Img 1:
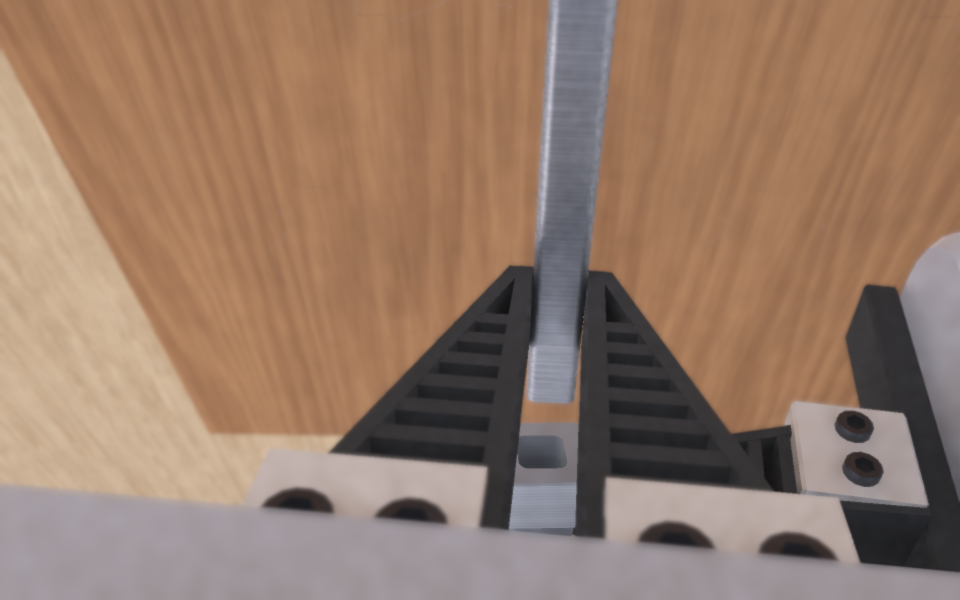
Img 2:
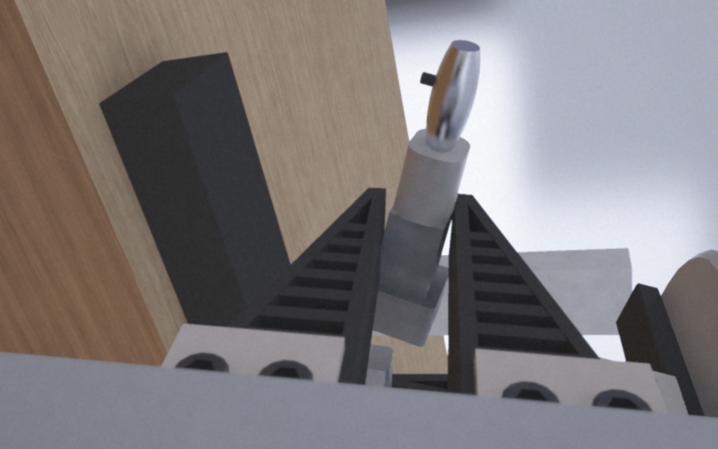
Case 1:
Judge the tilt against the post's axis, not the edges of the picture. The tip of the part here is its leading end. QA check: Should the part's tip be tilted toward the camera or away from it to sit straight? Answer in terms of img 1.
The tip should be tilted 9° toward the camera.
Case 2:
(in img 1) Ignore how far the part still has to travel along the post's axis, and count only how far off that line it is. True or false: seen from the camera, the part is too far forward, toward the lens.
True
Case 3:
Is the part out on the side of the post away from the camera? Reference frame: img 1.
No
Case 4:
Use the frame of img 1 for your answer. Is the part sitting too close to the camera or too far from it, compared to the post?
Too close
